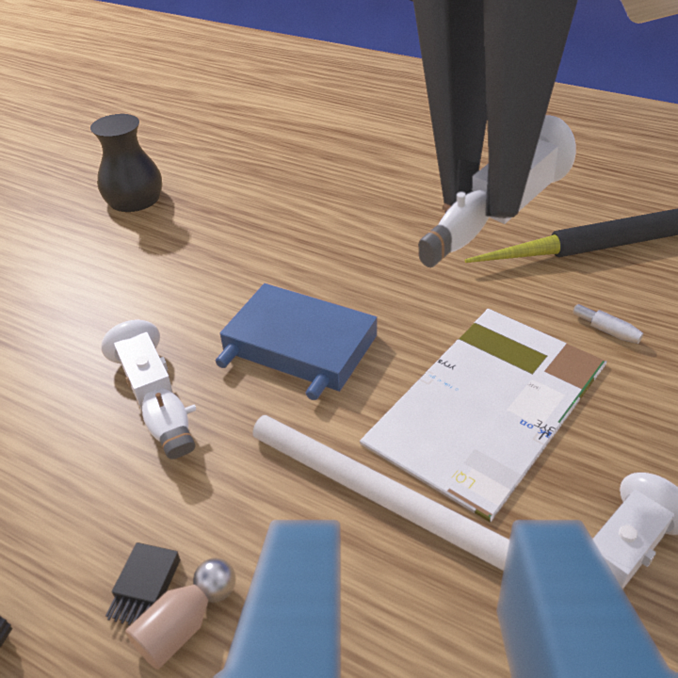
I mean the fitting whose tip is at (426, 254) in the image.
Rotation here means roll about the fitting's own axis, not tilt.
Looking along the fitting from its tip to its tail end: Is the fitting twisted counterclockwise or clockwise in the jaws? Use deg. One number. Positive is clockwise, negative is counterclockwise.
28
